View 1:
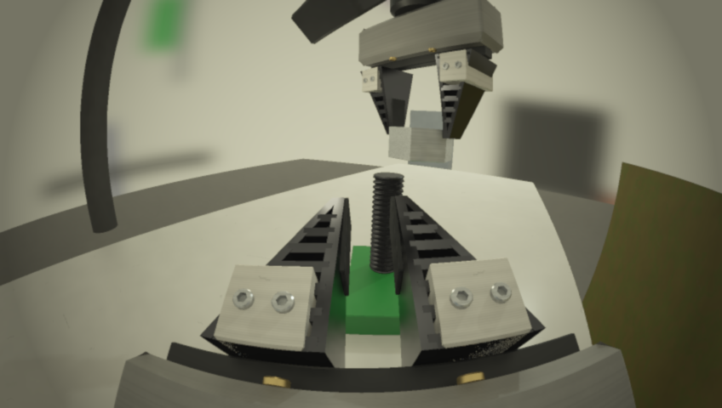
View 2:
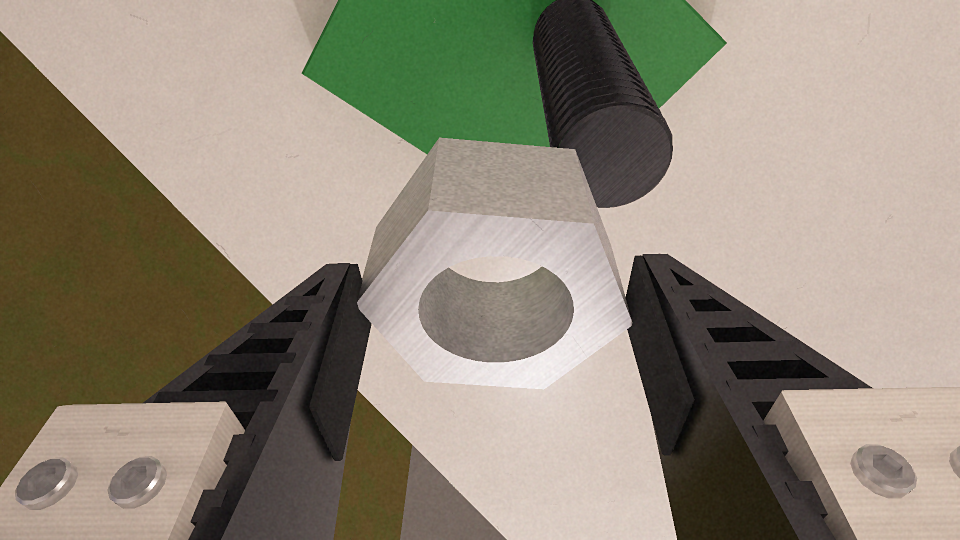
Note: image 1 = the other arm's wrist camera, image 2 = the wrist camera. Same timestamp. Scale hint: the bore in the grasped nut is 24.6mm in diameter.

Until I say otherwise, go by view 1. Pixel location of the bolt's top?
[388, 174]
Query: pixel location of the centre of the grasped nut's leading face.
[420, 158]
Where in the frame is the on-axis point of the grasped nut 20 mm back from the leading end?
[422, 129]
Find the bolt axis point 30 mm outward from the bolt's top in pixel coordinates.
[390, 133]
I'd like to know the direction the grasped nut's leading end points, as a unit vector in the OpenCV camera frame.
[-0.02, 0.96, 0.28]
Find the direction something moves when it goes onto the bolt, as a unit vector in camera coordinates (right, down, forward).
[-0.02, 0.96, 0.29]
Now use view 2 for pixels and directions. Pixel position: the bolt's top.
[613, 162]
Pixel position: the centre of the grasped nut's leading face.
[494, 235]
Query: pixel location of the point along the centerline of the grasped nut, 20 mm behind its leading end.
[495, 313]
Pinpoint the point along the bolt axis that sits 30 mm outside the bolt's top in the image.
[648, 260]
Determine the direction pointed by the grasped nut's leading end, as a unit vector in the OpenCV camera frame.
[0.02, -0.68, 0.74]
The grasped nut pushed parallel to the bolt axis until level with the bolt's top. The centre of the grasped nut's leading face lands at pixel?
[494, 192]
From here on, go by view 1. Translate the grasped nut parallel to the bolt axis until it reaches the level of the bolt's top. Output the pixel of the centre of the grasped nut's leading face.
[419, 179]
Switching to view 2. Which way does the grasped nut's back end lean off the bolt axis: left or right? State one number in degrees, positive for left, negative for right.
0
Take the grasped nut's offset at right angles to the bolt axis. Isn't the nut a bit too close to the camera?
No
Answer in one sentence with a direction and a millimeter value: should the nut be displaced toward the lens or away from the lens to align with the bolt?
It should be displaced 1.6 mm toward the lens.
